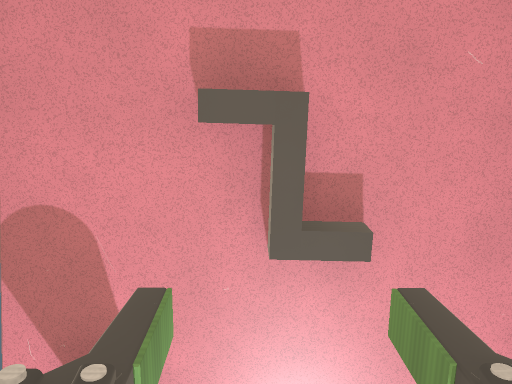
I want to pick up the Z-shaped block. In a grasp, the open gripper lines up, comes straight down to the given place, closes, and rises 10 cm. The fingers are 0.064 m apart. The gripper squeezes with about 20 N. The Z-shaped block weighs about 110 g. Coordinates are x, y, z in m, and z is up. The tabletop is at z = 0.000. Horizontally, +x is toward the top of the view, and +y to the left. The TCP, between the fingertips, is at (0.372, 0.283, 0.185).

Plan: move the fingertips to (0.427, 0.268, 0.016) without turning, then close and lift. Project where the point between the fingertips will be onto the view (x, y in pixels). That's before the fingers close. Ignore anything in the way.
(286, 111)

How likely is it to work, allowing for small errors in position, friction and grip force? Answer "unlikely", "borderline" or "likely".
unlikely

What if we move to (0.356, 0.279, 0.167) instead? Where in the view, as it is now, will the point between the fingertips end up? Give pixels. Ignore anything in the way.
(289, 327)

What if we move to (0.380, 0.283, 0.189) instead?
(283, 292)

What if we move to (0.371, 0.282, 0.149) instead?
(276, 266)

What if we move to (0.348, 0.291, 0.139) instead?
(254, 310)

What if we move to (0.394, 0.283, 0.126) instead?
(271, 194)

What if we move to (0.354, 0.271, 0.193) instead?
(324, 381)

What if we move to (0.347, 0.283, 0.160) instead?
(275, 339)

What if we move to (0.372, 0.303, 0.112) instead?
(228, 235)
